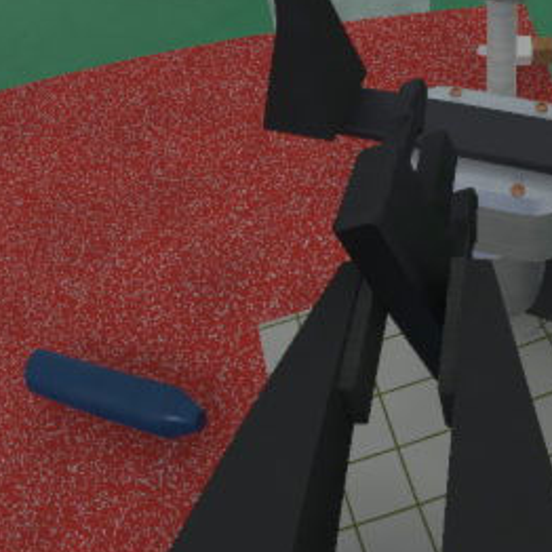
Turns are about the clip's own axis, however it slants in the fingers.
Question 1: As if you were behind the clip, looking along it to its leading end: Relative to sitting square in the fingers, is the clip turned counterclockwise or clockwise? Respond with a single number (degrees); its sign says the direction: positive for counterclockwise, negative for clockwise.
17

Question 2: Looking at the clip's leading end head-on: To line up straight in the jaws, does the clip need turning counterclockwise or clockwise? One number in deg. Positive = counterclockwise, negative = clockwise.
17

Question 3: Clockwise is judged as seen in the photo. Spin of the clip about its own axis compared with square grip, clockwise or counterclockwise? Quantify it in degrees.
17° counterclockwise

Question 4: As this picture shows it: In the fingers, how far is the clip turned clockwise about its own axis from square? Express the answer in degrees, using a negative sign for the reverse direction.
-17
